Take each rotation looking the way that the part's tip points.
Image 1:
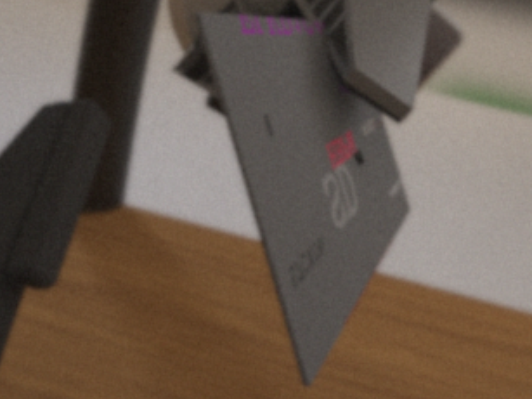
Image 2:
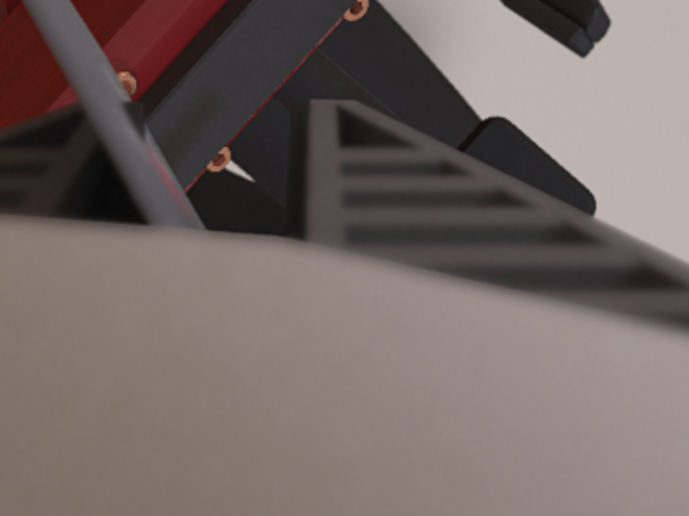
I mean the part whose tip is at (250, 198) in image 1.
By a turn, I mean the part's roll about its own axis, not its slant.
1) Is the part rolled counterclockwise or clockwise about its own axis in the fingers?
counterclockwise

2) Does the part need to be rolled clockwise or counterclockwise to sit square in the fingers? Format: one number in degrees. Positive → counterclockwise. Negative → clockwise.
-30
